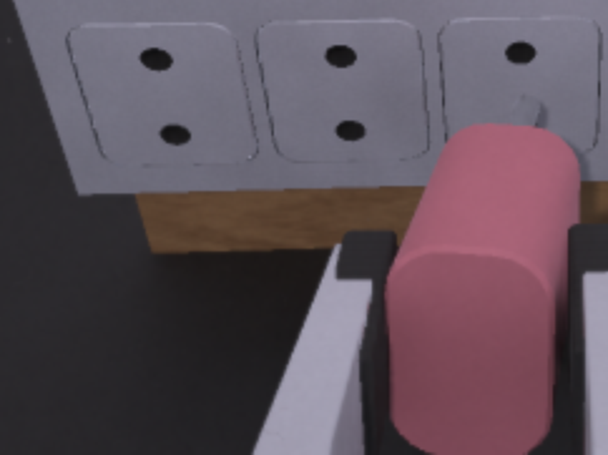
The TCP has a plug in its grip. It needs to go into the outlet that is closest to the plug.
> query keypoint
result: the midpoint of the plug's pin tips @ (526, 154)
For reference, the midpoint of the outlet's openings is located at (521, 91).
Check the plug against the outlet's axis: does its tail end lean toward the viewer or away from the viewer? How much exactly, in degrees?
toward, 18.3°

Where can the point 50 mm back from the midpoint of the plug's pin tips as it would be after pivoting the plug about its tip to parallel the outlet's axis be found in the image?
(522, 441)

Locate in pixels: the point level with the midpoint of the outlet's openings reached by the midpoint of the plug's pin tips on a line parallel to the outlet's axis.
(527, 92)

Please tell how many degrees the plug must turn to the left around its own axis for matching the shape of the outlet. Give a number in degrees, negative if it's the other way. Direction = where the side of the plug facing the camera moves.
0.0

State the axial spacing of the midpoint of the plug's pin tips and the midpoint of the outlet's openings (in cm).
1.45 cm

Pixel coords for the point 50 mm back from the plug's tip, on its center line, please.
(469, 354)

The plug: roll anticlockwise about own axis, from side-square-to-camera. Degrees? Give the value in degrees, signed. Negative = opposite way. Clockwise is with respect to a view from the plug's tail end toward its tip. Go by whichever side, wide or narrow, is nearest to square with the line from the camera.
13.4

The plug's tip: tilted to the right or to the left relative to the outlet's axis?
right

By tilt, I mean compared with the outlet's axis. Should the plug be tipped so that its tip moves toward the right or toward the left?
Its tip should move toward the left.
